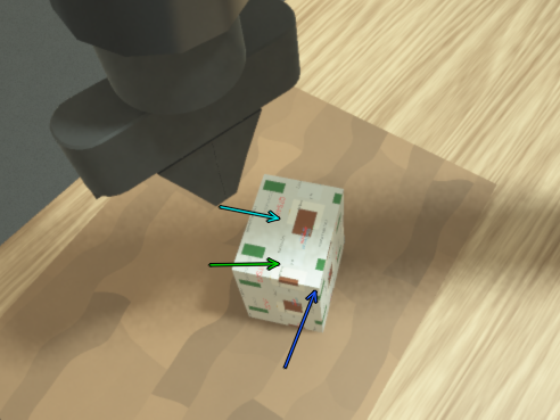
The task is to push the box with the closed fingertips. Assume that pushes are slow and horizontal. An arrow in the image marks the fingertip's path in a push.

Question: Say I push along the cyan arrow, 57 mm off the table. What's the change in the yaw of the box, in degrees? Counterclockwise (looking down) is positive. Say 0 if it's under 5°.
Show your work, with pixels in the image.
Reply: The push goes from (220, 206) to (277, 218).
In the image, it goes mostly right.
The center of mass is at (294, 255). Projected to the push's height, it's at (293, 251).
The push's line passes above the center of mass.
Pushing right, above the center of mass, turns it clockwise.
Answer: -26
